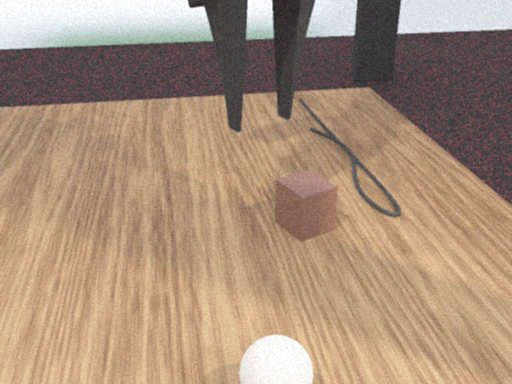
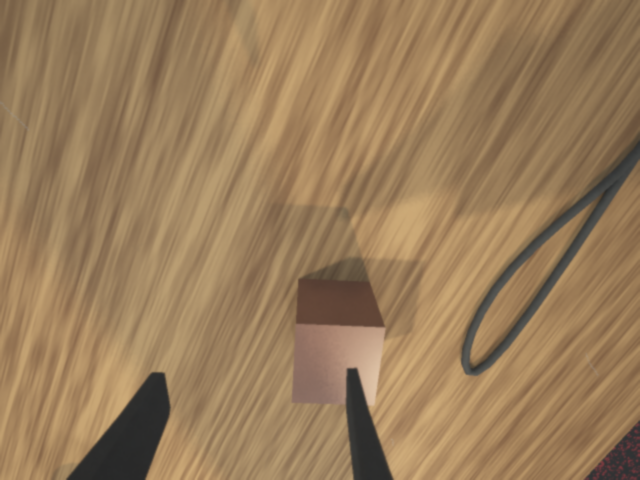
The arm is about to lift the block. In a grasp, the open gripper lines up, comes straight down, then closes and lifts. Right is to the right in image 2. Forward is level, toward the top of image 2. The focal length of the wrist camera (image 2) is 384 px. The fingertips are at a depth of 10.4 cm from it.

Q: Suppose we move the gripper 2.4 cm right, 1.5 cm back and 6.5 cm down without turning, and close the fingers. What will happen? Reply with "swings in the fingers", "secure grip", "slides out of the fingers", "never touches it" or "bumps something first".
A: secure grip

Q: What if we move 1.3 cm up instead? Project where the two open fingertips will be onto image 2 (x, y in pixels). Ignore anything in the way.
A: (148, 430) and (351, 425)
